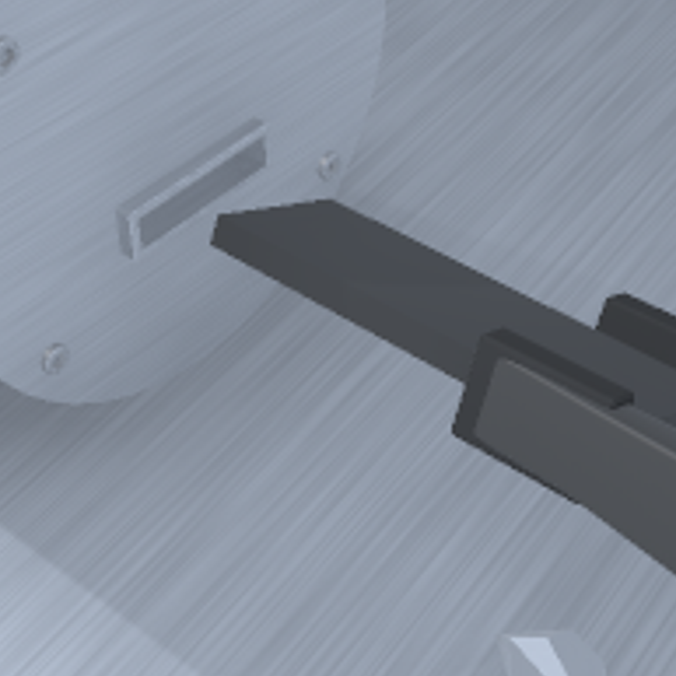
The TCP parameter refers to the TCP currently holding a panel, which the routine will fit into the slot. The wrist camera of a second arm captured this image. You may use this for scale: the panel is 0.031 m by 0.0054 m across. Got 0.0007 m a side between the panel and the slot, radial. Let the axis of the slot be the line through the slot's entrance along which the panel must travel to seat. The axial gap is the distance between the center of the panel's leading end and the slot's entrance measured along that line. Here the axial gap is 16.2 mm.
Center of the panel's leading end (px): (271, 220)
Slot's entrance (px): (204, 191)
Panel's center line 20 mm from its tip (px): (361, 266)
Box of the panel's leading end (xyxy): [209, 197, 329, 244]
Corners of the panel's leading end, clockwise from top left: (216, 214), (329, 197), (322, 225), (209, 244)
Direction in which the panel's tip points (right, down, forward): [-0.72, -0.40, 0.57]
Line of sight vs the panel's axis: 57°
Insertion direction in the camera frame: [-0.73, -0.39, 0.57]
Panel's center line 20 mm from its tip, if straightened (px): (361, 265)
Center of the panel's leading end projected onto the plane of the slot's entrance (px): (204, 185)

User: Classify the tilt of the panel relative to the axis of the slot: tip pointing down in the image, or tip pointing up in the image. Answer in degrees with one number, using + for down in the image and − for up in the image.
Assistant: 0

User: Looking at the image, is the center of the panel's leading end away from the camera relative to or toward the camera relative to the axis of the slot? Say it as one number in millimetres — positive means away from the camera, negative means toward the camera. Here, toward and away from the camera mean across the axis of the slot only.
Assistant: -0.9

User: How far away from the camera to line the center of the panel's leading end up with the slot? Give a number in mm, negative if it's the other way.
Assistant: 0.9

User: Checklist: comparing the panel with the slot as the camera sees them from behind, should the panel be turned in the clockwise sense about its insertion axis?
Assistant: No

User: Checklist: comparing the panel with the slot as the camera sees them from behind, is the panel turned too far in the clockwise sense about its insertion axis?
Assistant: Yes
